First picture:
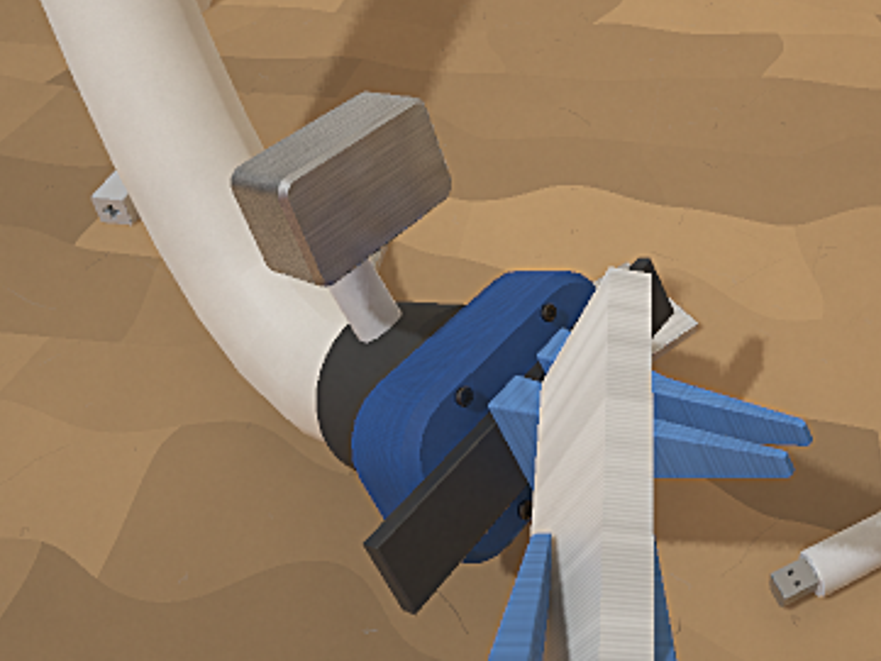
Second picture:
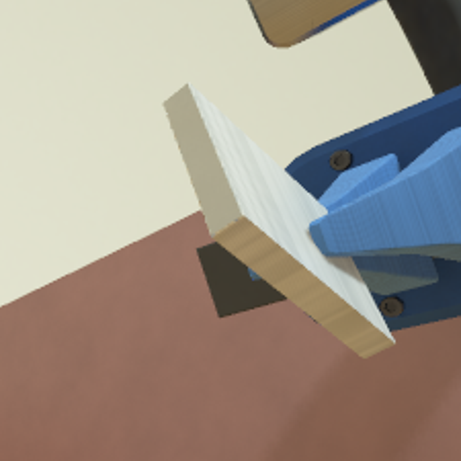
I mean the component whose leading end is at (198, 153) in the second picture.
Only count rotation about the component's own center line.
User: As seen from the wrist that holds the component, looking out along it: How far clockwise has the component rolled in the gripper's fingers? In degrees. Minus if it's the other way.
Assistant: 18
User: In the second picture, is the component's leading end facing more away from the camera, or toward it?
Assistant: toward
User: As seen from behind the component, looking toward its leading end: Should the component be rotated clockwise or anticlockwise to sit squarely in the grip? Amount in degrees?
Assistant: 18° anticlockwise
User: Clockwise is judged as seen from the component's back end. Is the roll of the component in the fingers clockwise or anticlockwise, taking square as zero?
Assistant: clockwise
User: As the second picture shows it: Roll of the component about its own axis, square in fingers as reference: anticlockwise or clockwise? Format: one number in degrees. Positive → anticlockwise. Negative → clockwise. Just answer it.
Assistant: 18
